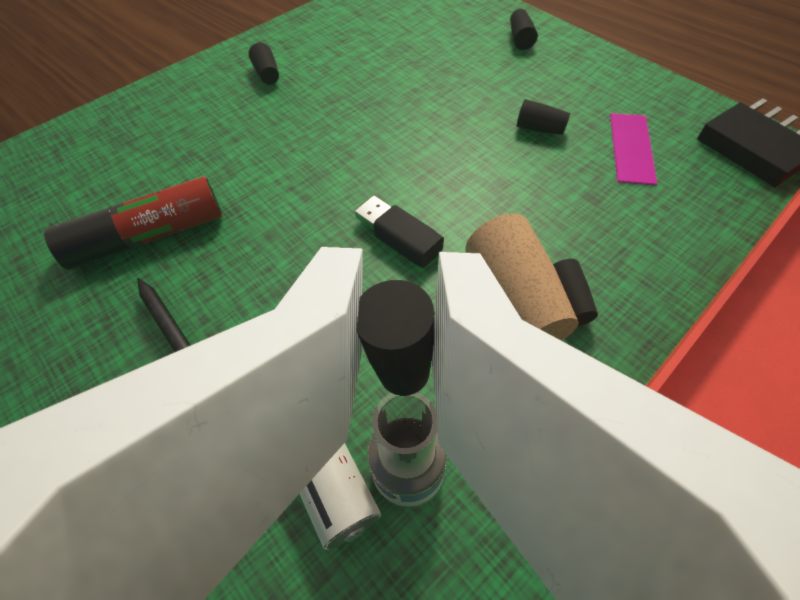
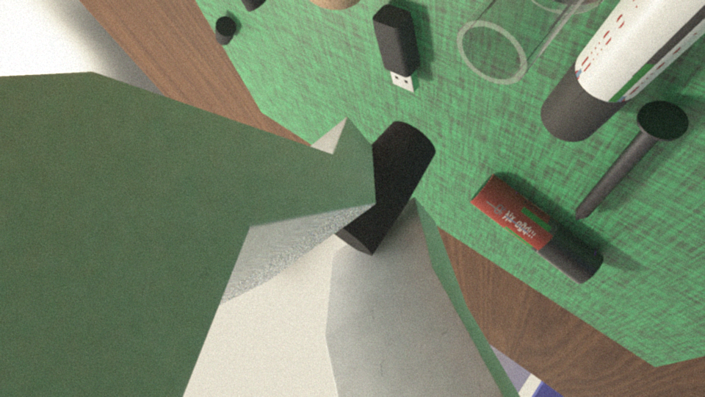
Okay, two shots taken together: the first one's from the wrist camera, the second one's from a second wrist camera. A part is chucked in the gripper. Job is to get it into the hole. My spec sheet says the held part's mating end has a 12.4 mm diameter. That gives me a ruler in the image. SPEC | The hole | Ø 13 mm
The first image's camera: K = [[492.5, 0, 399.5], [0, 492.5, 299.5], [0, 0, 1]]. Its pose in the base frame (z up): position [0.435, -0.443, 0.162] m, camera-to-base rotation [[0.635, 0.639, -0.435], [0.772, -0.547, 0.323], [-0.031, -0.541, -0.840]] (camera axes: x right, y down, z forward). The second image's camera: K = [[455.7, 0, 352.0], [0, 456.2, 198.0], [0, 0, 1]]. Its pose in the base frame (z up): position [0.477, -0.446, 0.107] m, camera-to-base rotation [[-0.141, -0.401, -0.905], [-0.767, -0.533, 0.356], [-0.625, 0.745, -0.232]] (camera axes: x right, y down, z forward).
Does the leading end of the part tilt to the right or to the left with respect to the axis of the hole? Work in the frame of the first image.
Right

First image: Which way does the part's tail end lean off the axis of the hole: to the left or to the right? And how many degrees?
Left, 3 deg

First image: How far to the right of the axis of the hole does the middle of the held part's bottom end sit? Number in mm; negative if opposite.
0.5

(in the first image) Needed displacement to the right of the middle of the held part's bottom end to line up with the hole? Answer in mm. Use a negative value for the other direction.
-0.5

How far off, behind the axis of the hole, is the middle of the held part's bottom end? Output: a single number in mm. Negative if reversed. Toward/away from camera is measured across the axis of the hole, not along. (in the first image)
1.8

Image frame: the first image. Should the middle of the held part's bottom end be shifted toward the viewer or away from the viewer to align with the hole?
Toward

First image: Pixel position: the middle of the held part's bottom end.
(404, 372)

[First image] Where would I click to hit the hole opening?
(405, 420)

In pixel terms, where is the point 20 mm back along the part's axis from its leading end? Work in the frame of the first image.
(394, 321)

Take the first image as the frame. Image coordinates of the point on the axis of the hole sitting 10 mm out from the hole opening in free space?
(403, 405)

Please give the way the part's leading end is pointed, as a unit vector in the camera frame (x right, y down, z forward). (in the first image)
[0.09, 0.54, 0.83]

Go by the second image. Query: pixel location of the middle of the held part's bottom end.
(413, 139)

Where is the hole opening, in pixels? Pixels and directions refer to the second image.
(490, 54)

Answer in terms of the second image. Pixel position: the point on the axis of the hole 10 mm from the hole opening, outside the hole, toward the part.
(461, 89)

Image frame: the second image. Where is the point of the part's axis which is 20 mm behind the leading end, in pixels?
(350, 223)

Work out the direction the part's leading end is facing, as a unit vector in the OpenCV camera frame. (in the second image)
[0.59, -0.78, 0.21]

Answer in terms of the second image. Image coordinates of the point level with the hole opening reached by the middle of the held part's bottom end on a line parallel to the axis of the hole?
(483, 54)

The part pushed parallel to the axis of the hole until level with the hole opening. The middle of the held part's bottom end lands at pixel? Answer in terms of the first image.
(406, 413)

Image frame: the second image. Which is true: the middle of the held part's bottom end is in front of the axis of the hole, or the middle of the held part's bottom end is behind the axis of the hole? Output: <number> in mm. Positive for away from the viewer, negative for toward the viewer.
1.6

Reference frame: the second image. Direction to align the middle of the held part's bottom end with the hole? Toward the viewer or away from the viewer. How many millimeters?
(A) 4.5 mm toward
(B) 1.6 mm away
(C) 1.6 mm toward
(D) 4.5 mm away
C
